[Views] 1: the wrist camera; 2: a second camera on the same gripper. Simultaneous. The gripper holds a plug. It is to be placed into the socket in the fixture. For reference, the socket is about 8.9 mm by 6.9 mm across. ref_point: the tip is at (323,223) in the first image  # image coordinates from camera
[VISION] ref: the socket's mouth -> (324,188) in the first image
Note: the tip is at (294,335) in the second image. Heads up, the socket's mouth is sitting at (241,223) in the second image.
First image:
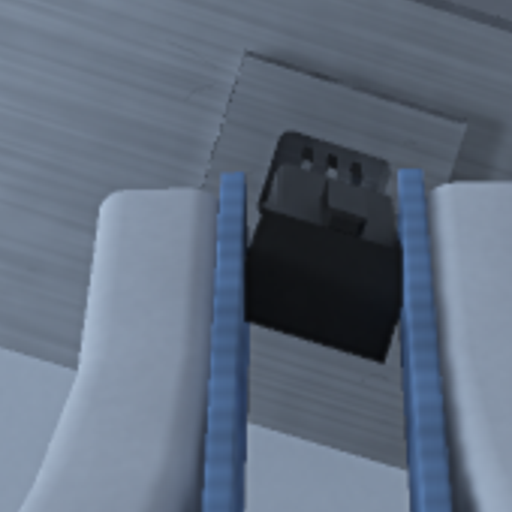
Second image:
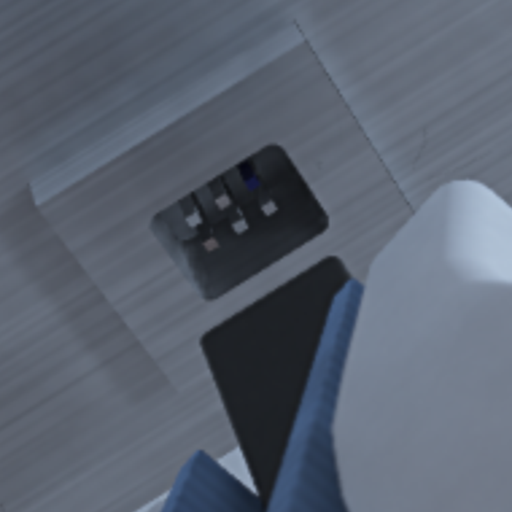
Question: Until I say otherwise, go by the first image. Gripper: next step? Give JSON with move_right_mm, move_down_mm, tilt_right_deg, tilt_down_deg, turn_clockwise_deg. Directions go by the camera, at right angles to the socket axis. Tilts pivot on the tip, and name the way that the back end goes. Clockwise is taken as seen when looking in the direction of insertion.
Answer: {"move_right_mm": 0.1, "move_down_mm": 0.0, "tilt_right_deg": 0, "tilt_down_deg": 0, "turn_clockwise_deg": 0}

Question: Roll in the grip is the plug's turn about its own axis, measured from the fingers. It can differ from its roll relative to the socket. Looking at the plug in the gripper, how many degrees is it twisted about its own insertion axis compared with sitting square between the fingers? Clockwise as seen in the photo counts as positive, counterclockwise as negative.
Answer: 19°

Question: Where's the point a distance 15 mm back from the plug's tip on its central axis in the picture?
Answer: (323,270)

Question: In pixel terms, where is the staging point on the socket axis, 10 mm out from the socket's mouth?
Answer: (324,214)

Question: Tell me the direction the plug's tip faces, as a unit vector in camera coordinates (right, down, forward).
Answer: [-0.05, -0.07, 1.00]

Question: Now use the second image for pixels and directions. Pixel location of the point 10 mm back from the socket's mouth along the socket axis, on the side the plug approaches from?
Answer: (280,308)

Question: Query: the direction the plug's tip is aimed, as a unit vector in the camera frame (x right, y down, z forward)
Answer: [-0.33, -0.44, 0.83]

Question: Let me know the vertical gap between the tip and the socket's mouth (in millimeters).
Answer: 13.0 mm

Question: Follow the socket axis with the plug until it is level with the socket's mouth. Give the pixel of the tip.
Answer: (242,222)

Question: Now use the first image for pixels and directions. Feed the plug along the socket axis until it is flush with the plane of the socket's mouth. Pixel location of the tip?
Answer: (323,188)
